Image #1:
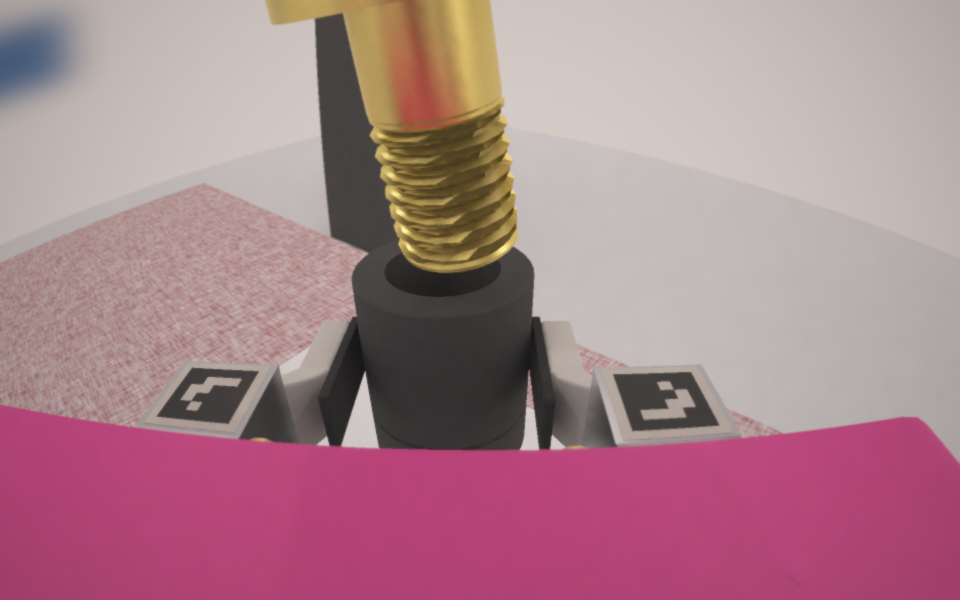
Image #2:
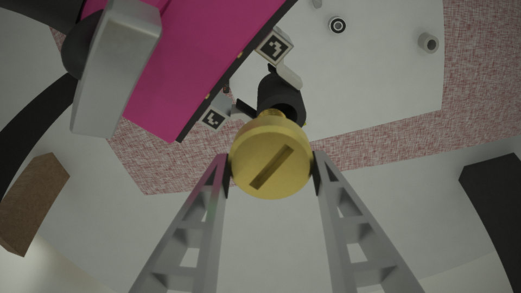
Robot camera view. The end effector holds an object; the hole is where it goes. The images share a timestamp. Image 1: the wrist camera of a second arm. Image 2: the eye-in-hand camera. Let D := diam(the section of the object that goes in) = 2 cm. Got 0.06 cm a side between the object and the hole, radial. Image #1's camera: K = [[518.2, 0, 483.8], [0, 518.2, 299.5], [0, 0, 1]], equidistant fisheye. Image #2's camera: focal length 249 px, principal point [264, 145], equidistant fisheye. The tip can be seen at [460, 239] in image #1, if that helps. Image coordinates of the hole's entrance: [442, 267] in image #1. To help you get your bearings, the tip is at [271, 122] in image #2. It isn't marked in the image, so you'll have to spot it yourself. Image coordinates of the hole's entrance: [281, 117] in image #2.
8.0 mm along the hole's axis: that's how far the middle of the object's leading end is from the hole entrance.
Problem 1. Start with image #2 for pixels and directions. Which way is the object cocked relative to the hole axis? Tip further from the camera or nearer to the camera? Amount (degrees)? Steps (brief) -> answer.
Tip at [271, 122]
50 mm back along its center line: [270, 162]
If it were straight, that would be at [274, 180]
The difference has a component of 16.0 px nearer to the camera
At about 1.57 px/mm, that's 16.0 / 1.57 = 10.2 mm
Its tail end leans asin(10.2 / 50) = 12° that way, so its tip points further from the camera
Answer: 12° further
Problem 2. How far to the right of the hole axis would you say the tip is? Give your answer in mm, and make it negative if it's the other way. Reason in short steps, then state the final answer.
Tip at [271, 122], hole at [281, 117]
Gap along the axis ≈ 8.0 mm
Pushed straight in, it lands at [271, 116]
Its miss has a component of 10.0 px to the left
Scale that way ≈ 1.52 px/mm
Offset = 10.0 / 1.52 = 6.6 mm
Answer: -6.6
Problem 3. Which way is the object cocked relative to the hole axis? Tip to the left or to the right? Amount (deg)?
1° right
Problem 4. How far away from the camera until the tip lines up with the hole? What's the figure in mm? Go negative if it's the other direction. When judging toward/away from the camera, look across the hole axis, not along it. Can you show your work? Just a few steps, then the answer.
Image #2: tip at [271, 122], hole at [281, 117]
Image #1: tip at [460, 239], hole at [442, 267]
Let g be the gap along the axis, d the offset away from image #2's camera, and s the offset to the right in image #2
s ≈ -6.6 mm
In image #2 it looks 2.7 mm out along the axis: 0.52 g + 0.85 d + 0.03 s = 2.7
In image #1 it looks 4.4 mm out along the axis: 0.89 g + 0.29 d + 0.34 s = 4.4
Solving: g = 7.9 mm, d = -1.4 mm
Answer: 1.4
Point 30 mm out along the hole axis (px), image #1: [437, 100]
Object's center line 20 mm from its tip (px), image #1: [438, 125]
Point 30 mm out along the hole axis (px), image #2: [284, 145]
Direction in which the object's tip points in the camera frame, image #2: [0.04, -0.44, 0.90]
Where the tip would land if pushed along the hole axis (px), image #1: [461, 282]
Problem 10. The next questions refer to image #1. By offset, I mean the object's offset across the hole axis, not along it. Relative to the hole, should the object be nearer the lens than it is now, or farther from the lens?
Farther
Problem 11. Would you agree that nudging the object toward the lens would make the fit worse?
Yes
